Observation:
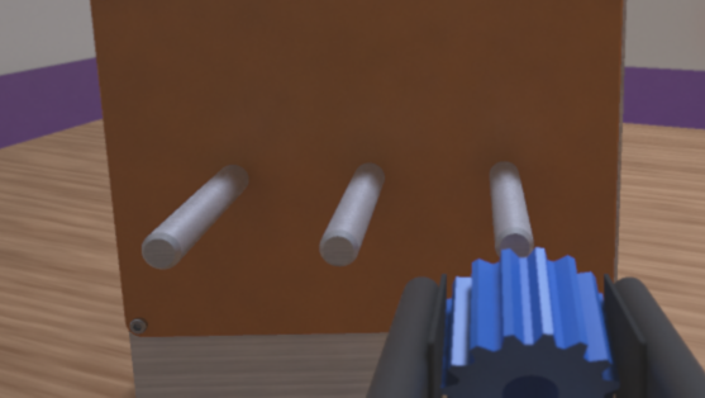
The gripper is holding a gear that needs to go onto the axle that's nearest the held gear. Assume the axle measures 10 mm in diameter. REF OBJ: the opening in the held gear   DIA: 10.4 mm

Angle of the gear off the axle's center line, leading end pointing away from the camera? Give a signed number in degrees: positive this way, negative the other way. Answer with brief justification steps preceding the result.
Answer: Leading end at [524, 305]
10 mm back along its center line: [527, 347]
If it were straight, that would be at [529, 334]
The difference has a component of 14.2 px away from the camera
At about 4.69 px/mm, that's 14.2 / 4.69 = 3.0 mm
Its back end leans asin(3.0 / 10) = 17° that way, so its leading end points towards the camera
Final answer: -17
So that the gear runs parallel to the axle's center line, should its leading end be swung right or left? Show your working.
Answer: Leading end at [524, 305]
10 mm back along its center line: [527, 347]
If it were straight, that would be at [529, 334]
The difference has a component of 3.6 px left
At about 5.17 px/mm, that's 3.6 / 5.17 = 0.7 mm
Its back end leans asin(0.7 / 10) = 4° that way, so its leading end points right
Final answer: left
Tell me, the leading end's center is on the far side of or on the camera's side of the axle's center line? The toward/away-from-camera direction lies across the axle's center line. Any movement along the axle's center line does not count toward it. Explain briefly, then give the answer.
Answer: Leading end at [524, 305], axle at [514, 247]
Gap along the axis ≈ 30.8 mm
Pushed straight on, it lands at [514, 238]
Its miss has a component of 9.2 px towards the camera
Scale that way ≈ 3.66 px/mm
Offset = 9.2 / 3.66 = 2.5 mm
Final answer: camera's side
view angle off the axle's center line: 27 degrees
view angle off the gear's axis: 49 degrees
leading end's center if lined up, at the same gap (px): [524, 316]
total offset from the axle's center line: 2.5 mm
